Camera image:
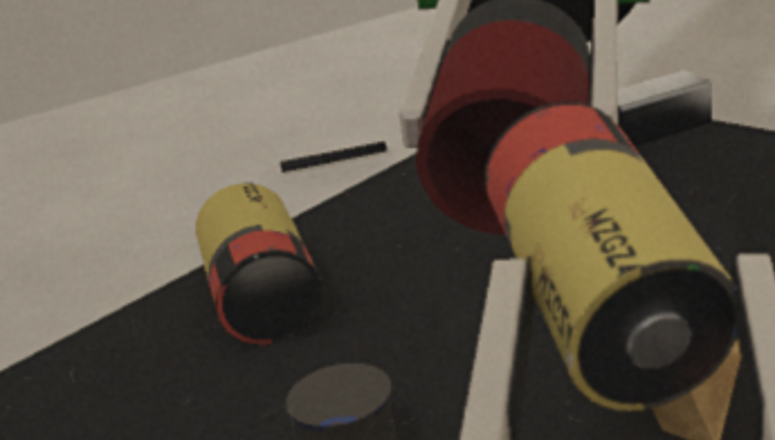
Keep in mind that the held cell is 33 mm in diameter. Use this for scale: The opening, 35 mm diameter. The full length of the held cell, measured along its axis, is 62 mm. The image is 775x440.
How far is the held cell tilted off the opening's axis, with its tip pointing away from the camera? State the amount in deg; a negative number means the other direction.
3.5

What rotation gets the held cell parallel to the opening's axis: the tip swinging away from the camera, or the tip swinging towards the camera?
towards

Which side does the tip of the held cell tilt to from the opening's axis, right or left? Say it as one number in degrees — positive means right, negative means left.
-19.2

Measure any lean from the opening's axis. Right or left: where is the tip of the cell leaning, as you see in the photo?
left

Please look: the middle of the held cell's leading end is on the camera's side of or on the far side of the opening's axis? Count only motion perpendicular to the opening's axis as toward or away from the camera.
camera's side

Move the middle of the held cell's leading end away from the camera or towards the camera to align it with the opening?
away
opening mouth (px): (501, 164)
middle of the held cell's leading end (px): (556, 167)
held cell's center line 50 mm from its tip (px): (635, 301)
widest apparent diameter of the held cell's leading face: 148 px
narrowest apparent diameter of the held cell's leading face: 121 px
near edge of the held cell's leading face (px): (564, 101)
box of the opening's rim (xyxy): [426, 99, 576, 225]
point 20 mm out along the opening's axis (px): (493, 213)
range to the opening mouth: 25.0 cm
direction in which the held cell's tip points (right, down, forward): [-0.32, -0.45, 0.84]
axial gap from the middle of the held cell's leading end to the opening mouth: 9.0 mm
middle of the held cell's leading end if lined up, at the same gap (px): (498, 185)
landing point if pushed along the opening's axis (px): (558, 146)
